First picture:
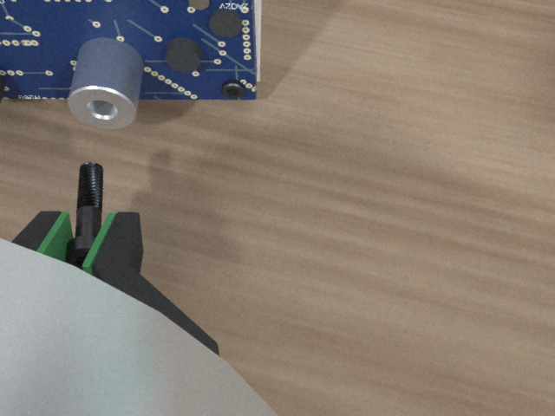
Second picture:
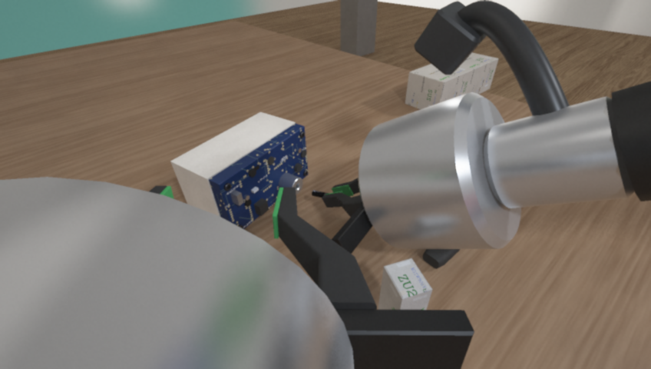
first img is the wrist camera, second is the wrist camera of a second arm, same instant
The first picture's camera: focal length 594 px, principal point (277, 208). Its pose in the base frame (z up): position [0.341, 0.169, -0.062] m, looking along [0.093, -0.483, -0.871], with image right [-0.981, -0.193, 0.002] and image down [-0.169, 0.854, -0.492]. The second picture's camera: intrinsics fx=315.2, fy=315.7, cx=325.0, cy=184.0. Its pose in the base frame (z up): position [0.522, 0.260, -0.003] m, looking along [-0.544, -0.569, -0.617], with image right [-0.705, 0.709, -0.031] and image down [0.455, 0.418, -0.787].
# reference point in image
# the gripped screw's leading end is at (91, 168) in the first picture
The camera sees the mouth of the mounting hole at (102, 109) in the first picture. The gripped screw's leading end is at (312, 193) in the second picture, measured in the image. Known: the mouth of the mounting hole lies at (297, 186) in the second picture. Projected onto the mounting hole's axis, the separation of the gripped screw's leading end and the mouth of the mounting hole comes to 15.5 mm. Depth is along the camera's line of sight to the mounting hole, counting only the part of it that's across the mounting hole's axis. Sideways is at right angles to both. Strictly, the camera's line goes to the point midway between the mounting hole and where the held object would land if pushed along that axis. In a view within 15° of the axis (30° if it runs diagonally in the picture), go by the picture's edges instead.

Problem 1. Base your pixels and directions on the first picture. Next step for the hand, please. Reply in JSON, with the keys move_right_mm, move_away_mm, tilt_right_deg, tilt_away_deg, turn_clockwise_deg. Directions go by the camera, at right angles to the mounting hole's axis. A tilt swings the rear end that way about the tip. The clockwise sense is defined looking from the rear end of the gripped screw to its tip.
{"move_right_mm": -0.1, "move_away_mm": -0.2, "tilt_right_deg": -6, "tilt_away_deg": 8, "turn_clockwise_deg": 0}
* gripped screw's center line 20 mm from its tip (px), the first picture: (87, 249)
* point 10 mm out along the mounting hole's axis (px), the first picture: (95, 146)
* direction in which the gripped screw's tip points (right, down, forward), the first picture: [-0.14, -0.81, 0.57]
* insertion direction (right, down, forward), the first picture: [0.01, -0.87, 0.49]
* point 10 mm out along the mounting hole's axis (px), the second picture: (307, 190)
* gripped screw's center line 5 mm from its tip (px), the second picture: (318, 194)
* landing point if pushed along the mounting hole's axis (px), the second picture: (297, 186)
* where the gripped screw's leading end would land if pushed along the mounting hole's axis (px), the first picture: (102, 110)
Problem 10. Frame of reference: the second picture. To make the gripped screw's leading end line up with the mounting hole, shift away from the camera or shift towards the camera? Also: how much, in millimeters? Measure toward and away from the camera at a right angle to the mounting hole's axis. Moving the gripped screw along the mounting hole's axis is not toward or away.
towards, 0.2 mm
